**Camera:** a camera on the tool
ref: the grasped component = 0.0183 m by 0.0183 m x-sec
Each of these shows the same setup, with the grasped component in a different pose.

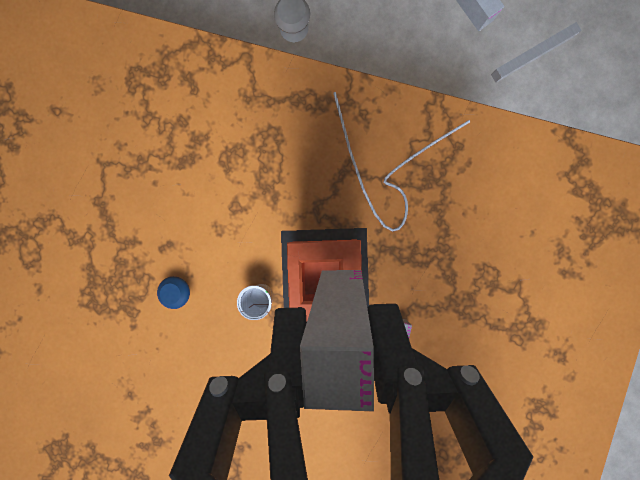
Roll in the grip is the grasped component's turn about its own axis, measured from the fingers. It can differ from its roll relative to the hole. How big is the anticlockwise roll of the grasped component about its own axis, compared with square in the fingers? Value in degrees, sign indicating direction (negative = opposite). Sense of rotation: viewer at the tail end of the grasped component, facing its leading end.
+1
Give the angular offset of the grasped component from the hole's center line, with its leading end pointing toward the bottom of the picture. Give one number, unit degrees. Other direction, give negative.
-11
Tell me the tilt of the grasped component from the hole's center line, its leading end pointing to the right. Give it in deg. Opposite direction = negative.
+4
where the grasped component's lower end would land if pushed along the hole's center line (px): (339, 280)
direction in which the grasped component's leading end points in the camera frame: [0.10, -0.20, 0.98]
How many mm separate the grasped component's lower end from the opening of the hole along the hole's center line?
Hard to tell when looking along the axis: about 15 to 32 mm. A look from the side would settle it.

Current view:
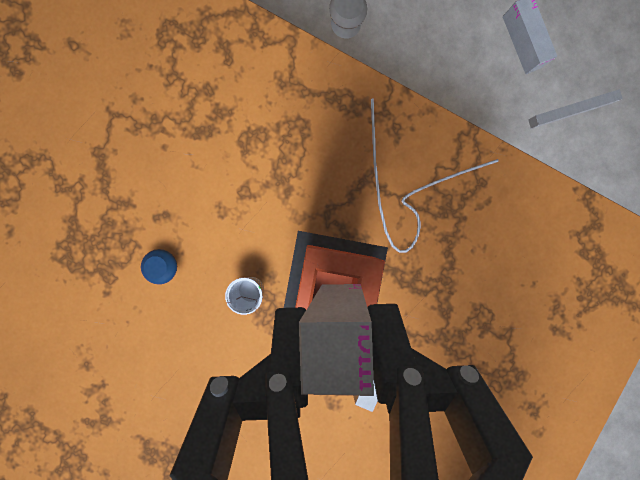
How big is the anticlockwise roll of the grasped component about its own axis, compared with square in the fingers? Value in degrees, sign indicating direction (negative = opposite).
0
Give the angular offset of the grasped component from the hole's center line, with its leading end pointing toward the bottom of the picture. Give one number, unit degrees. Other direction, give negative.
+1
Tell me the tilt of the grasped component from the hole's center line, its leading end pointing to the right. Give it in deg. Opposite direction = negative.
+7
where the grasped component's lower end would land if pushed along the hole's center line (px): (339, 298)
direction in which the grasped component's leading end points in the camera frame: [0.10, 0.01, 0.99]
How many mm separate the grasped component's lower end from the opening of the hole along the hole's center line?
Hard to tell when looking along the axis: about 4 to 19 mm. A look from the side would settle it.

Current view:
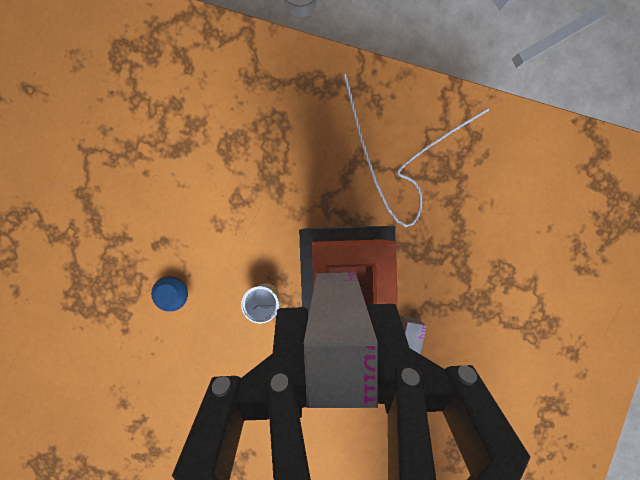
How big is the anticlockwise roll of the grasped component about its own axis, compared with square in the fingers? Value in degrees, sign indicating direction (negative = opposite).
0
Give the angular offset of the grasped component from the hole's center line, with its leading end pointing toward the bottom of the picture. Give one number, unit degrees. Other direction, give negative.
-6
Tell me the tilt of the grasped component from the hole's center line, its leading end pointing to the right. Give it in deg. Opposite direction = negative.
+3
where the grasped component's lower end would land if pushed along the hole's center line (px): (335, 289)
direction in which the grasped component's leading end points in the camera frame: [0.04, -0.16, 0.99]
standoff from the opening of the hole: 3.2 mm

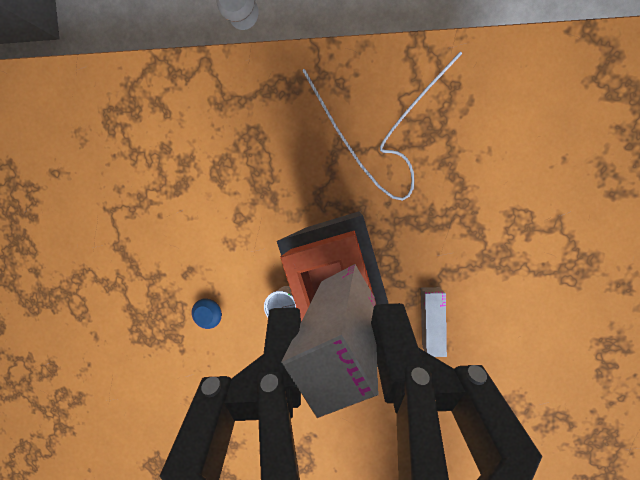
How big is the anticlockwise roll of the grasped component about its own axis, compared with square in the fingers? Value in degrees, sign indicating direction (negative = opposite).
+29
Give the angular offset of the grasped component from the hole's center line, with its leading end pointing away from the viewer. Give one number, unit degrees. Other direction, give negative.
-5
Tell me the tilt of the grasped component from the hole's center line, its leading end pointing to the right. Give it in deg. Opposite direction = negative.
+2
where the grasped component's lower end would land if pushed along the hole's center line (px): (348, 281)
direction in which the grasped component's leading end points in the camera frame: [0.17, -0.19, 0.97]
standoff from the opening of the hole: 13.2 mm

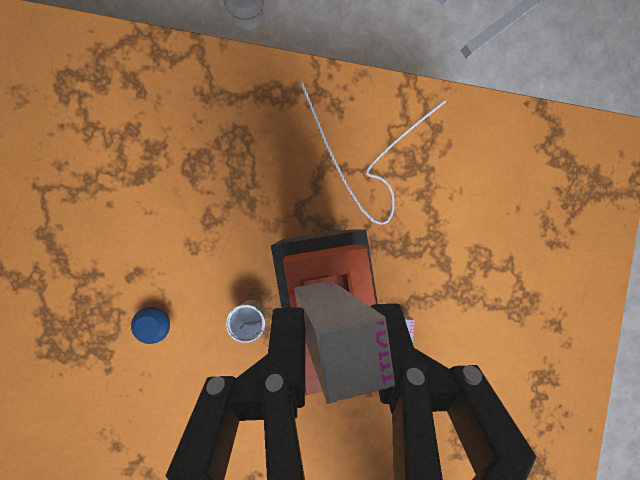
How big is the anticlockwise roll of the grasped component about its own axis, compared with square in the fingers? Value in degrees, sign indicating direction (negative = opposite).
+7
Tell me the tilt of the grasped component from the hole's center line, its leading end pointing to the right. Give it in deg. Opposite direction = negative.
-6
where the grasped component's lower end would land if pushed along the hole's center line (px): (315, 301)
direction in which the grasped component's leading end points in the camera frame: [-0.18, 0.00, 0.98]
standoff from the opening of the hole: 2.0 mm

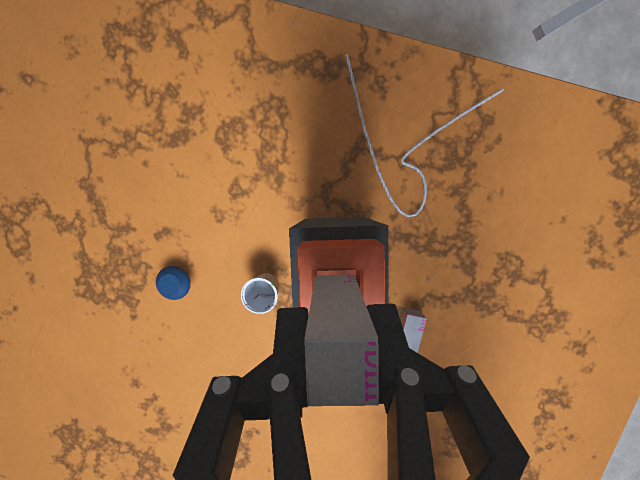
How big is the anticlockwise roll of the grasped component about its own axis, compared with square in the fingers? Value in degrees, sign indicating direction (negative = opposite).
0
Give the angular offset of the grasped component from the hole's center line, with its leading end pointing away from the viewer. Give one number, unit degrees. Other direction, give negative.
0
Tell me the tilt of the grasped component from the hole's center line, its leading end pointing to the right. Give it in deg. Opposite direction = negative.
0
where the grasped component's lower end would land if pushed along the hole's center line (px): (335, 292)
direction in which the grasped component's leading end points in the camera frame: [0.03, -0.13, 0.99]
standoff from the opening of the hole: 1.1 mm

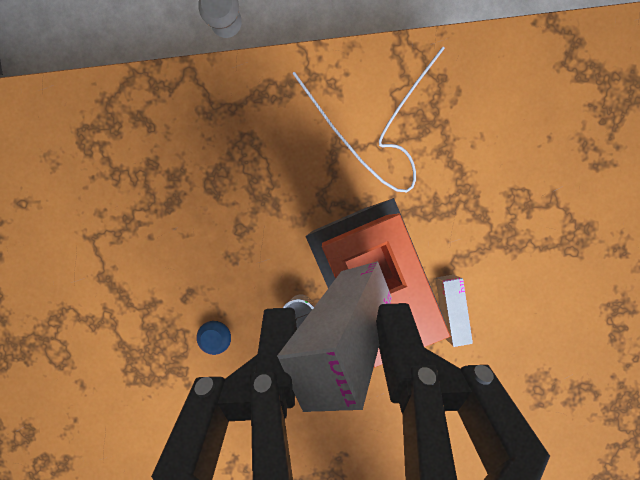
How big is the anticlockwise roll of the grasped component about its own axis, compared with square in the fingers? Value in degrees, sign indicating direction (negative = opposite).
+22
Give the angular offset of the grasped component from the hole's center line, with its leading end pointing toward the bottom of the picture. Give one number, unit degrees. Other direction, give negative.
-12
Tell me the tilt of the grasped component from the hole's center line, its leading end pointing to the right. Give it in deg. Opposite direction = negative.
+20
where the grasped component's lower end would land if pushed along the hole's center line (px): (364, 280)
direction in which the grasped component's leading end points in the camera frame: [0.35, -0.27, 0.90]
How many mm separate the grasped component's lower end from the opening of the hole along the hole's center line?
Hard to tell when looking along the axis: about 1 to 16 mm. A look from the side would settle it.

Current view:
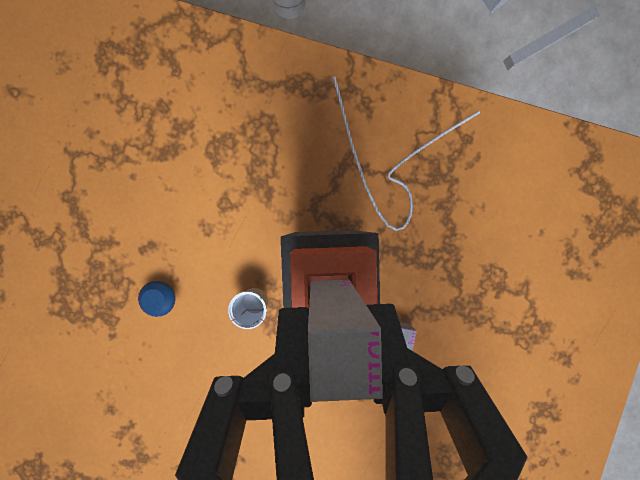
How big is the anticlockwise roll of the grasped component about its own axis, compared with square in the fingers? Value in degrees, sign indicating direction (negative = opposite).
0
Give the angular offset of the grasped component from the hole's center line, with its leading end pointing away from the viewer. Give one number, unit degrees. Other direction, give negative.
0
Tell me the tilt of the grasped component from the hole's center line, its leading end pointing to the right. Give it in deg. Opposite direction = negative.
0
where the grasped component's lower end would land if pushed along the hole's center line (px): (330, 298)
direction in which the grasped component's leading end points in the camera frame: [-0.02, -0.05, 1.00]
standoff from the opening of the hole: 0.2 mm
